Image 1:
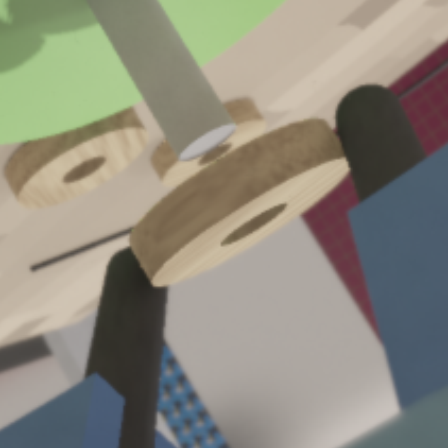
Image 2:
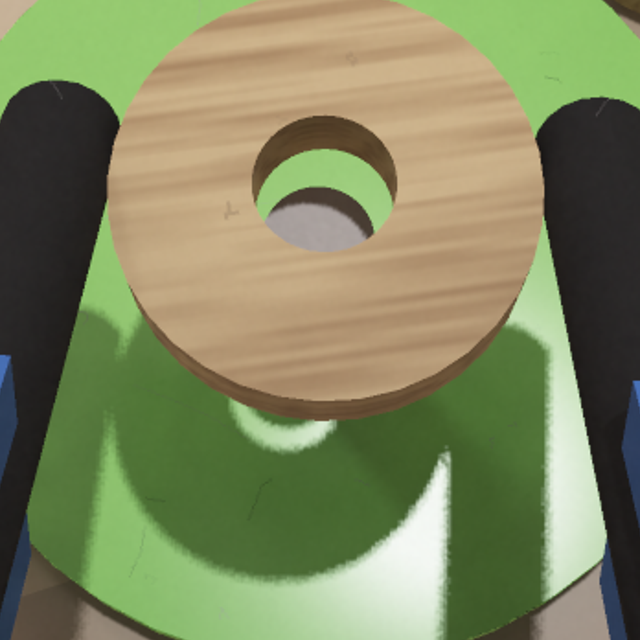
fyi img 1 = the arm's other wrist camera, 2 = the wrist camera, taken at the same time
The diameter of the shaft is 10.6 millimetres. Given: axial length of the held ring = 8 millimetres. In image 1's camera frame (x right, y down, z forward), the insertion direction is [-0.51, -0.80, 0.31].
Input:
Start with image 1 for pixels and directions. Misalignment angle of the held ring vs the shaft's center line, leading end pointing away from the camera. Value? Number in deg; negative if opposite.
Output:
0
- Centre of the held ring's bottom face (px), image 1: [229, 184]
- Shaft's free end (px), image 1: [207, 143]
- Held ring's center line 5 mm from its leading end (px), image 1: [245, 211]
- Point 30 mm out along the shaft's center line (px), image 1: [307, 305]
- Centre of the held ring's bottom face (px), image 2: [324, 213]
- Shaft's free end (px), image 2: [318, 239]
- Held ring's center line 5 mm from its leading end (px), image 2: [324, 192]
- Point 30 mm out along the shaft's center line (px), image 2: [319, 107]
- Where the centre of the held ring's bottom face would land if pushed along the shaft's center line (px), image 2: [323, 240]
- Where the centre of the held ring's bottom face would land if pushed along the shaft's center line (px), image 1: [205, 145]

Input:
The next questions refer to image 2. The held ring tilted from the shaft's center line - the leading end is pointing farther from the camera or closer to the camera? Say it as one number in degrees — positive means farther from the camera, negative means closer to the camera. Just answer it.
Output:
0
